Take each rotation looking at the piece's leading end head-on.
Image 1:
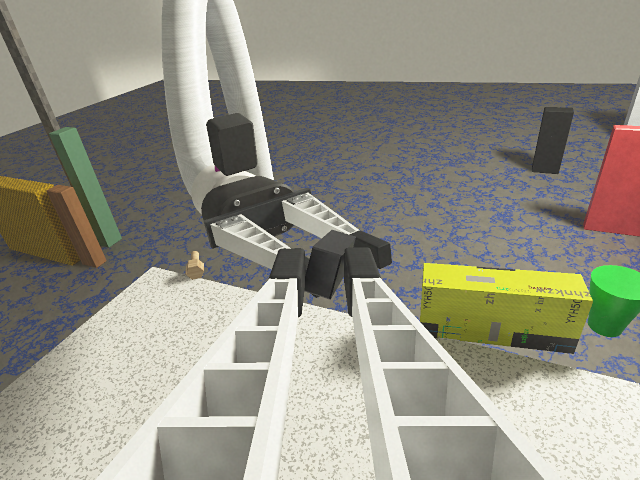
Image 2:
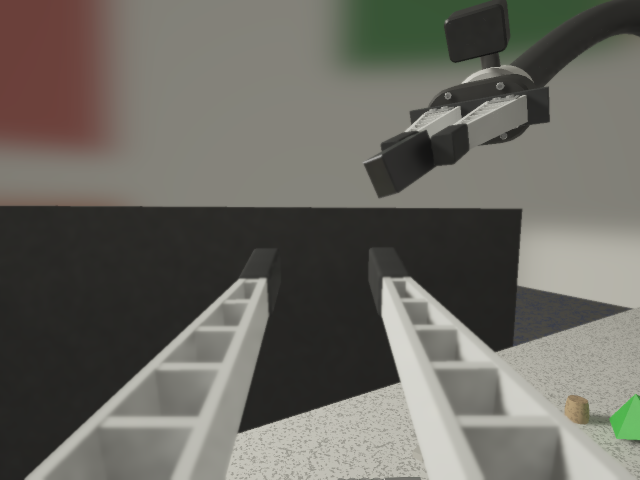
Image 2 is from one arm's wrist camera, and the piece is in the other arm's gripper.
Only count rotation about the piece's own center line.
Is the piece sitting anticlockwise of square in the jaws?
yes
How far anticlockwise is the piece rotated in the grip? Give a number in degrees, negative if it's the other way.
15
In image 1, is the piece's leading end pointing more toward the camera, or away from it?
away
